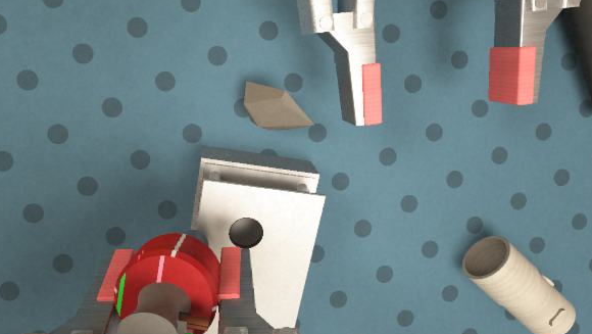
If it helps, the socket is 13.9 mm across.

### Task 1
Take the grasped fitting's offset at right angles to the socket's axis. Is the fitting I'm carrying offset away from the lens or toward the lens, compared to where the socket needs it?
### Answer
It's offset away from the lens.
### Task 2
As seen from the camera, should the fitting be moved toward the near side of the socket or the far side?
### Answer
near
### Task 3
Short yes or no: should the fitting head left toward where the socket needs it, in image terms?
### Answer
No
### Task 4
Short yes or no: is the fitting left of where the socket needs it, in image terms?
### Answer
Yes
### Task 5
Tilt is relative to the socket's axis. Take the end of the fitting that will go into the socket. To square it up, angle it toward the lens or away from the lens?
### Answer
Toward the lens
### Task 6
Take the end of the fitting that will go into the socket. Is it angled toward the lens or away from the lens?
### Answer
Away from the lens
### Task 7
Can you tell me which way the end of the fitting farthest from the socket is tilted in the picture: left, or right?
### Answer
Left
